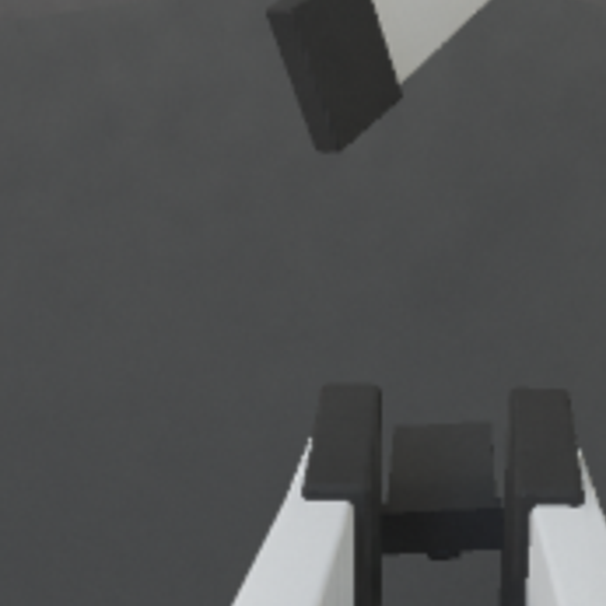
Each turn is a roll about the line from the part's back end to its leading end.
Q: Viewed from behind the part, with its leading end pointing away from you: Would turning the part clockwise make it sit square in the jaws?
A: yes
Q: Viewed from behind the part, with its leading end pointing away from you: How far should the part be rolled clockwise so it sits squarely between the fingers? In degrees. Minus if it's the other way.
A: 5.0
